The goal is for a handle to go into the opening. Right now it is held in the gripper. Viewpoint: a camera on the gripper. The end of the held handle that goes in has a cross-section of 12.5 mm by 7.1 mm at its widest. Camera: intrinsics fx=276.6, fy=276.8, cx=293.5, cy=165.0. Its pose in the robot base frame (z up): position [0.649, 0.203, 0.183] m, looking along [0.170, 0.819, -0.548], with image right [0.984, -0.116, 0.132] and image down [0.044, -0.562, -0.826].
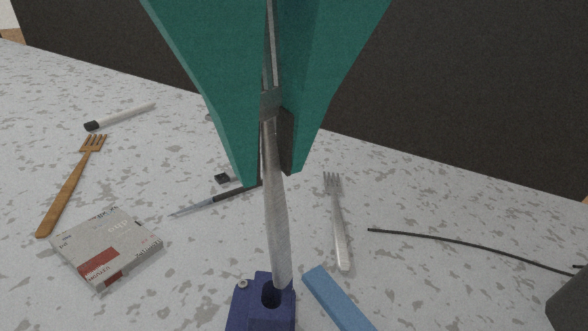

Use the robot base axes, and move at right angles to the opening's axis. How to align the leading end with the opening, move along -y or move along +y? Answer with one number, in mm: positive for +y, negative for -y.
-3.6
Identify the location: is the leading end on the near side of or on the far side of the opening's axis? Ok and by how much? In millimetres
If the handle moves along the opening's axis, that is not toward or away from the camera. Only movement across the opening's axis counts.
Far side, 4.9 mm
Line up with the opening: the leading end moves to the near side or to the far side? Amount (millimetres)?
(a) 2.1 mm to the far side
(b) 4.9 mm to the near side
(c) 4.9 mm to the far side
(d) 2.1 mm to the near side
b
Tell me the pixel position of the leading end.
(283, 283)
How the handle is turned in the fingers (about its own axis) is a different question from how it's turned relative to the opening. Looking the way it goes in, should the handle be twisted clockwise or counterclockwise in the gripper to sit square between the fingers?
It should be twisted clockwise in the gripper.
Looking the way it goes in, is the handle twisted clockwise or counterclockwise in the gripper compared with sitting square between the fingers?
It's twisted counterclockwise in the gripper.
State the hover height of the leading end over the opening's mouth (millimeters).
3.3 mm
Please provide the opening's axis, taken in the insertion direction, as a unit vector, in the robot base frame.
[0.00, 0.00, -1.00]
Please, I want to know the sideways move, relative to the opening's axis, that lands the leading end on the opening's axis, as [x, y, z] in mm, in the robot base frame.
[-6.2, -3.6, 0.0]
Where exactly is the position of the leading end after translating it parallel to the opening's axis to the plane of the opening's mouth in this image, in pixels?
(283, 287)
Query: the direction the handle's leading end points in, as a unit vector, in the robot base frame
[0.17, -0.05, -0.98]
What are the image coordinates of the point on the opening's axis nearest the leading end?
(272, 290)
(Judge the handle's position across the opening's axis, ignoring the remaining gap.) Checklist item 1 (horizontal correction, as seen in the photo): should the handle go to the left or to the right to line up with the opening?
Left
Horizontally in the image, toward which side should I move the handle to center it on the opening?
The left.
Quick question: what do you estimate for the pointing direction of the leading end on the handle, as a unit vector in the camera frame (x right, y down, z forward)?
[0.05, 0.85, 0.53]
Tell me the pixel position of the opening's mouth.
(272, 293)
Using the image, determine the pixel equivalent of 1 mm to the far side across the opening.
1.7
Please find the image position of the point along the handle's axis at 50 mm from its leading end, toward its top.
(276, 214)
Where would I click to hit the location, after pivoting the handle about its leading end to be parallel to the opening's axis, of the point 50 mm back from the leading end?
(296, 217)
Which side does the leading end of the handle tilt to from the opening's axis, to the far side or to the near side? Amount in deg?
Near side, 1°
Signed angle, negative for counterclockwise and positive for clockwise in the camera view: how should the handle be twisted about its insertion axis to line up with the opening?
-36°
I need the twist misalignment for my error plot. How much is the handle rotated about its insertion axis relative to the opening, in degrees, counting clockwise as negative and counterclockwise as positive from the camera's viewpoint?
-36°
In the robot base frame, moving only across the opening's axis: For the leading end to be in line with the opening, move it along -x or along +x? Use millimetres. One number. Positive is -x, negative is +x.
6.2
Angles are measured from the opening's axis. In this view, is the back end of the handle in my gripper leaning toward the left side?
Yes
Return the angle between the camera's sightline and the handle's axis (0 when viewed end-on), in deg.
35°
